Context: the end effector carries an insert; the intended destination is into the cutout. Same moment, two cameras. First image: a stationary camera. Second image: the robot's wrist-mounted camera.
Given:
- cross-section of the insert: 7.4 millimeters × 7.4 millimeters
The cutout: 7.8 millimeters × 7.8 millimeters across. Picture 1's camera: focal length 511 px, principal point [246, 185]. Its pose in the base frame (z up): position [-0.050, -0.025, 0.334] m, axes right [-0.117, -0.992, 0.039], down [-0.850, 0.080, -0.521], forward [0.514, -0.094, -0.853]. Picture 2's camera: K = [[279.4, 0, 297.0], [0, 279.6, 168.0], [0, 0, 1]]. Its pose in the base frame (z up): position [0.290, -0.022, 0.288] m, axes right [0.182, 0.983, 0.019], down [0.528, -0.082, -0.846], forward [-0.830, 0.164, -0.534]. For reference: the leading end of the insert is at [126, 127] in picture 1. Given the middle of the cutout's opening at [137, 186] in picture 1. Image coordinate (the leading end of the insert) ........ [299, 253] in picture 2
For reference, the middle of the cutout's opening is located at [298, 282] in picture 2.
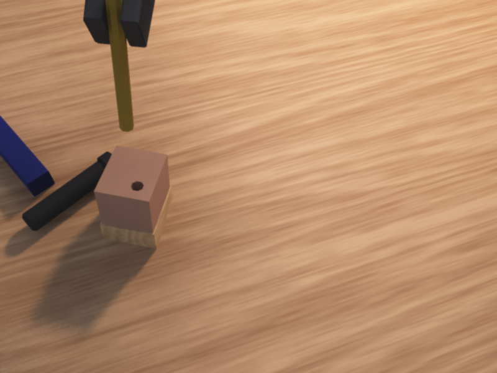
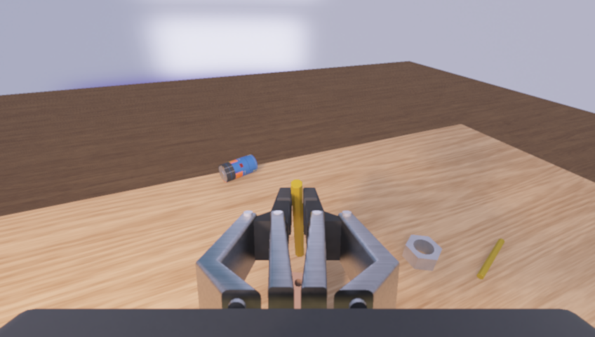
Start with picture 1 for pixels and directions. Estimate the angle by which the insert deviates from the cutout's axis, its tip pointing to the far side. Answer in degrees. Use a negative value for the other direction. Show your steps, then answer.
Tip at [126, 127]
50 mm back along its center line: [119, 50]
If it were straight, that would be at [115, 53]
The difference has a component of 2.0 px to the far side
At about 1.23 px/mm, that's 2.0 / 1.23 = 1.6 mm
Its rear end leans asin(1.6 / 50) = 2° that way, so its tip points to the near side
=> -2
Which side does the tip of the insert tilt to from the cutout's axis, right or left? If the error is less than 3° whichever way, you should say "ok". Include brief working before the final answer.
Tip at [126, 127]
50 mm back along its center line: [119, 50]
If it were straight, that would be at [115, 53]
The difference has a component of 4.2 px right
At about 2.09 px/mm, that's 4.2 / 2.09 = 2.0 mm
Its rear end leans asin(2.0 / 50) = 2° that way, so its tip points left
=> ok
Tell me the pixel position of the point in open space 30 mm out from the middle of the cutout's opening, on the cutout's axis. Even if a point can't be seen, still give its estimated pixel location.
[132, 153]
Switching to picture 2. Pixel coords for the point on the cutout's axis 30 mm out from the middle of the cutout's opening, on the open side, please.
[298, 266]
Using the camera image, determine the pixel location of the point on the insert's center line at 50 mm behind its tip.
[298, 217]
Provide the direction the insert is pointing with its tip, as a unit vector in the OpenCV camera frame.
[0.03, 0.73, 0.69]
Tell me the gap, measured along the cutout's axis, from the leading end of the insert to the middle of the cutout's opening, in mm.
51.2 mm
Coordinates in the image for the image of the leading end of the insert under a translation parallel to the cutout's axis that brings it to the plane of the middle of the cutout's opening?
[299, 282]
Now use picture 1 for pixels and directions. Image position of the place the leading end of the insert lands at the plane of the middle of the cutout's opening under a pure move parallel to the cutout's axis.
[135, 185]
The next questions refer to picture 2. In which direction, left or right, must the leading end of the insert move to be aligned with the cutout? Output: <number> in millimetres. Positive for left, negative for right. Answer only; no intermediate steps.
1.0
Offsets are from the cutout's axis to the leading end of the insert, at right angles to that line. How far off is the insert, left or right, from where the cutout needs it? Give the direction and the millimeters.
1.0 mm right
